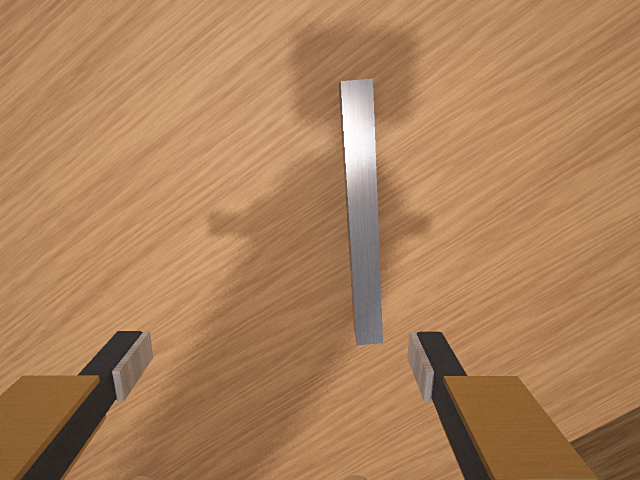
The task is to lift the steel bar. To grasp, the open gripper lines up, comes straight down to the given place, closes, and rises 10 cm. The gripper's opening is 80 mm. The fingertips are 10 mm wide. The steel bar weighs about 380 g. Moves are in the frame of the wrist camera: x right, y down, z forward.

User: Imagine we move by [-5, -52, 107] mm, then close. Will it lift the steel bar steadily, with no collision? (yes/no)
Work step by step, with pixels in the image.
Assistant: Open fingertips: [221, 205] and [359, 206]
Their height above the table: 11 mm
Way in: a finger hits the steel bar at [363, 201].
Answer: no

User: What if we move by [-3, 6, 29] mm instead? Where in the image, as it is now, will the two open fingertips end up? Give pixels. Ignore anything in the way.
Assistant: [175, 339] and [382, 339]

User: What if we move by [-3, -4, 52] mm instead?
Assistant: [194, 305] and [375, 305]

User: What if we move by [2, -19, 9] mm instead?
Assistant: [168, 278] and [406, 279]

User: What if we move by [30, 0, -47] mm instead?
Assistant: [205, 407] and [612, 407]
